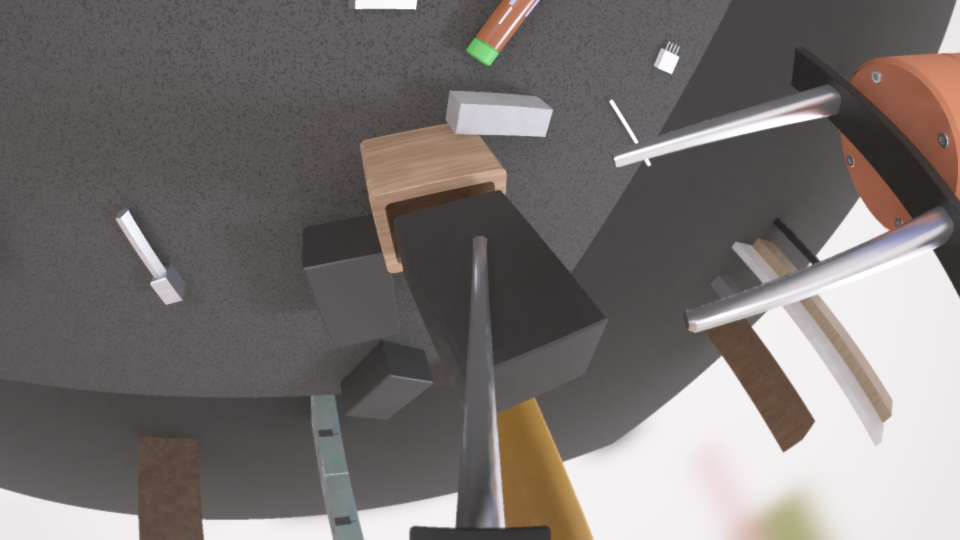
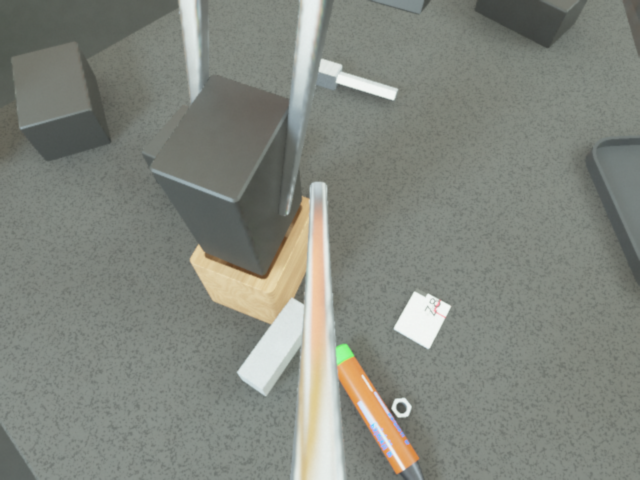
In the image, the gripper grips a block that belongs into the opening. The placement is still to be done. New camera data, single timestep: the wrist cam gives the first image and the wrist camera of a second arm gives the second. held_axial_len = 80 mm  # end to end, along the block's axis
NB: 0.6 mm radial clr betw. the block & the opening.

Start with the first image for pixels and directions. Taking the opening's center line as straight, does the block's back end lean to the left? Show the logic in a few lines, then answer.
Tip at (450, 234)
50 mm back along its center line: (498, 312)
If it were straight, that would be at (487, 318)
The difference has a component of 11.8 px to the right
At about 2.63 px/mm, that's 11.8 / 2.63 = 4.5 mm
Its back end leans asin(4.5 / 50) = 5° that way, so its tip points to the left
Final answer: No

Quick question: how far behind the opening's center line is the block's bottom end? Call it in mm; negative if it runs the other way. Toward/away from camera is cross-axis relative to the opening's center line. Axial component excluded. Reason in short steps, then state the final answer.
The first image: tip at (450, 234), opening at (443, 224)
The second image: tip at (253, 224), opening at (254, 230)
Let g be the gap along the axis, d the offset away from the first image's camera, and s the offset to the right in the first image
s ≈ 1.3 mm
In the first image it looks 5.5 mm out along the axis: 0.67 g + 0.74 d = 5.5
In the second image it looks 0.3 mm across the axis (right is positive): -0.91 d - 0.42 s = 0.3
Solving: g = 9.2 mm, d = -0.9 mm
Final answer: -0.9

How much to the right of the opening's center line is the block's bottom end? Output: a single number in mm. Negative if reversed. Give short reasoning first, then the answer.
Tip at (450, 234), opening at (443, 224)
Gap along the axis ≈ 9.2 mm
Pushed straight in, it lands at (445, 221)
Its miss has a component of 2.7 px to the right
Scale that way ≈ 2.08 px/mm
Offset = 2.7 / 2.08 = 1.3 mm
Final answer: 1.3

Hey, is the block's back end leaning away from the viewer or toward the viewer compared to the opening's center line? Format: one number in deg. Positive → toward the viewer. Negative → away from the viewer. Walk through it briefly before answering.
Tip at (450, 234)
50 mm back along its center line: (498, 312)
If it were straight, that would be at (487, 318)
The difference has a component of 0.2 px toward the viewer
At about 1.41 px/mm, that's 0.2 / 1.41 = 0.1 mm
Its back end leans asin(0.1 / 50) = 0° that way
Final answer: 0

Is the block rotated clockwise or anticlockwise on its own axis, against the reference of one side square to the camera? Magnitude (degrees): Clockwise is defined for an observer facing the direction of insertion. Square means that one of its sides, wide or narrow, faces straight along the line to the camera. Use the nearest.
Clockwise, 20 degrees

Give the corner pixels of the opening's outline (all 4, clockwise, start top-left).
(384, 204), (495, 180), (493, 240), (397, 264)

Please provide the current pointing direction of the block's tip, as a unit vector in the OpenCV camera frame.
[-0.41, -0.66, 0.63]

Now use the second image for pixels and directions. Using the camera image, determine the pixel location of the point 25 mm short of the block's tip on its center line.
(246, 202)

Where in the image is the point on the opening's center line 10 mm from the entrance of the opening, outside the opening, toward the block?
(252, 221)

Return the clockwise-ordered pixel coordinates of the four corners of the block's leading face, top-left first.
(244, 178), (301, 199), (263, 275), (203, 250)

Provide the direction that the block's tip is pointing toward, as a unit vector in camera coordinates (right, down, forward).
[0.01, 0.40, 0.92]

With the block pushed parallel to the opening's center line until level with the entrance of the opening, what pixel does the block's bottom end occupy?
(255, 232)

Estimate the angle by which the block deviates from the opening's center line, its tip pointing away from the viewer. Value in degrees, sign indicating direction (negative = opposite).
5
